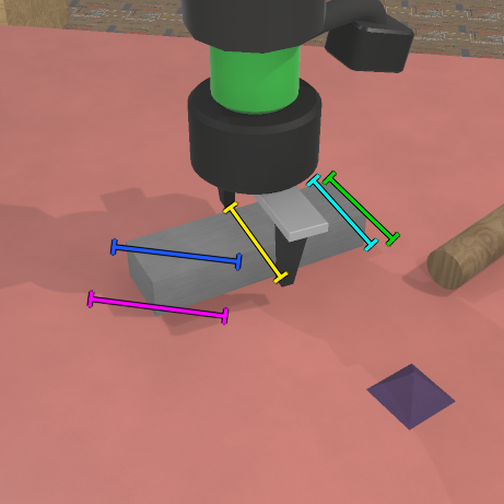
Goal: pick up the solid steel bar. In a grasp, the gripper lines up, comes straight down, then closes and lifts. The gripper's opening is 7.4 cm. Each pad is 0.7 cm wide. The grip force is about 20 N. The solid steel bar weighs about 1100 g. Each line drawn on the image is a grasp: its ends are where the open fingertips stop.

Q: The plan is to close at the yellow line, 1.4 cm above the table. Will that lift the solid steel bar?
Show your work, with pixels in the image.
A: Open fingertips: (230, 207) and (280, 277)
Way in: clear.
The fingers overlap it by 1.1 cm from their tips.
Width at the pads: 4.1 cm
Once gripped, the pads press on it head-on.
Weight: about 1100 g
Center of mass: (249, 243), 0.3 cm horizontally from the middle of where it's gripped
The pads can hold that.
Answer: Yes.
